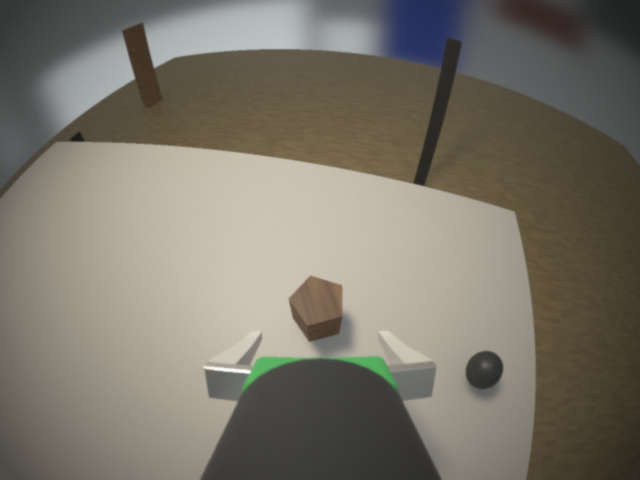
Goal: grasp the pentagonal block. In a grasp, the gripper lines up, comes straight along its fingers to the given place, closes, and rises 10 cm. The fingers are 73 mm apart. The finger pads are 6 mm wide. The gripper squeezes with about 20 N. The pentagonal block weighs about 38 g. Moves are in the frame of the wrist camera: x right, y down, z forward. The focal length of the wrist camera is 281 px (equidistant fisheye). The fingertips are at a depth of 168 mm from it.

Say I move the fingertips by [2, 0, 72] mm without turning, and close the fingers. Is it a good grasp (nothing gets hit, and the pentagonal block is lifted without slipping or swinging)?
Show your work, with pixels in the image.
Open fingertips: [281, 309] and [364, 308]
Their height above the table: 30 mm
Way in: clear.
The fingers overlap it by 19 mm from their tips.
Width at the pads: 41 mm
Once gripped, the pads press on it about 20° from head-on.
Weight: about 38 g
Center of mass: [318, 310]
The pads can hold that.
Answer: Yes.
